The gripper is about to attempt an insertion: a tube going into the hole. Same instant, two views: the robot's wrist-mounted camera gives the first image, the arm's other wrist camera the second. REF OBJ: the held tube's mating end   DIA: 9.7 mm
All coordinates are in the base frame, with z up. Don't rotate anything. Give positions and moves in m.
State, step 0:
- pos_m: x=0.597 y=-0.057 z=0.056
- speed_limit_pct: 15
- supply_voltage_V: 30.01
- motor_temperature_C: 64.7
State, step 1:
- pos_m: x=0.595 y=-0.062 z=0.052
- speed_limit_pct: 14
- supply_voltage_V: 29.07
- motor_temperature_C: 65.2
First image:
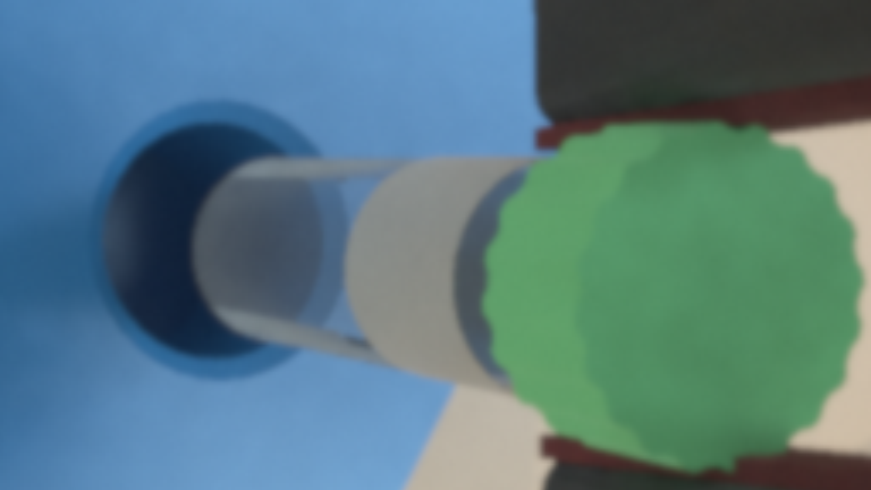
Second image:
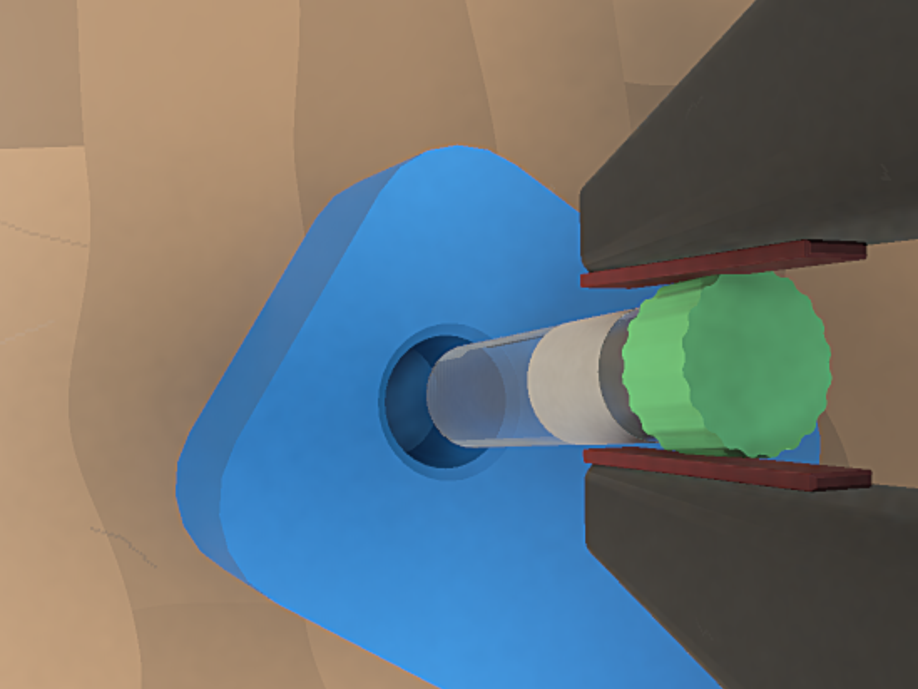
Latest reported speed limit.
14%
